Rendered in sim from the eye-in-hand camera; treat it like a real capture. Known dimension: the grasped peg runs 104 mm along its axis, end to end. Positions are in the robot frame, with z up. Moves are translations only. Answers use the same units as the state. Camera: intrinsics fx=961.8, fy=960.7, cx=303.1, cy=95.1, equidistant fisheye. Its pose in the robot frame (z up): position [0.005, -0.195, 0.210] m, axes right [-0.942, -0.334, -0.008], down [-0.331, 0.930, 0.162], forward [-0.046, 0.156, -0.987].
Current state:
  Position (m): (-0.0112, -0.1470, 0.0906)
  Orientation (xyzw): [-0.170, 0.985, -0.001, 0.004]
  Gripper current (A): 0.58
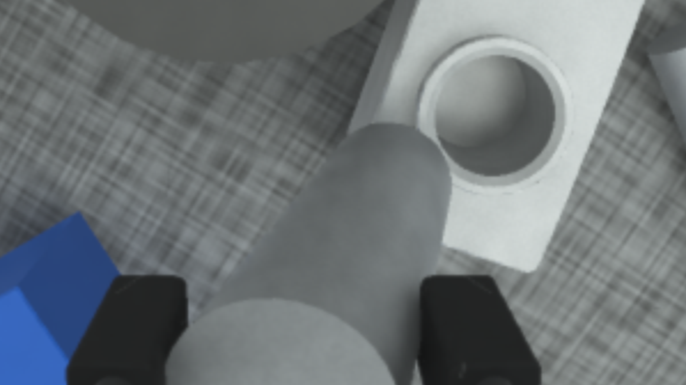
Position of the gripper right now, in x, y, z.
(-0.0112, -0.1470, 0.0906)
